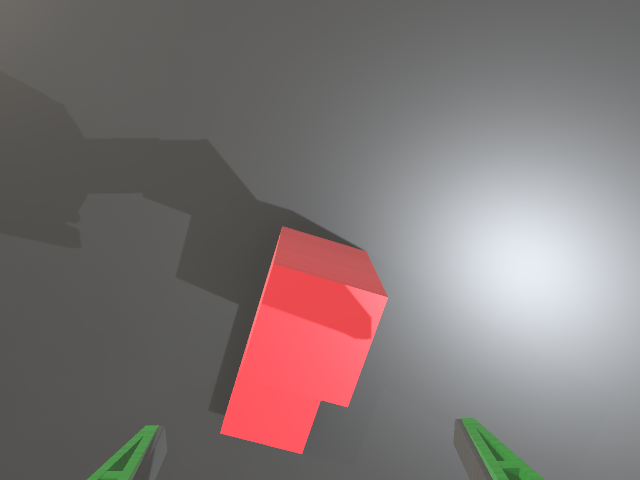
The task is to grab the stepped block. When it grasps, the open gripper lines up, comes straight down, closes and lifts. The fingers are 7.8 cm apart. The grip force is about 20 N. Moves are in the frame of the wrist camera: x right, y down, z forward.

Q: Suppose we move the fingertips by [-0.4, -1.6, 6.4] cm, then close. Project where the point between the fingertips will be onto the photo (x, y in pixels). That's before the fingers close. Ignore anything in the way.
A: [305, 330]

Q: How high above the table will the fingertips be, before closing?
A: 3.5 cm

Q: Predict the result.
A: It's held firmly, and lifts cleanly.

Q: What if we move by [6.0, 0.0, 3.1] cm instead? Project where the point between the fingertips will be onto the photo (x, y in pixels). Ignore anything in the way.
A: [489, 396]

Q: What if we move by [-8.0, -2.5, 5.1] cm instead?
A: [101, 313]
